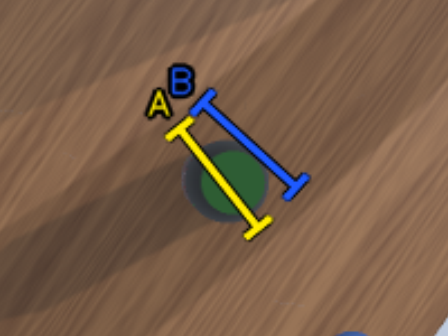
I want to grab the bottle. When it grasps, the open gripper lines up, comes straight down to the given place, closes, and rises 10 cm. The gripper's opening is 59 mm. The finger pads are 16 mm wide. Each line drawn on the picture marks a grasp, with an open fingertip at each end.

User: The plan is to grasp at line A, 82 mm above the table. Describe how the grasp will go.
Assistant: It's held firmly, and lifts cleanly.
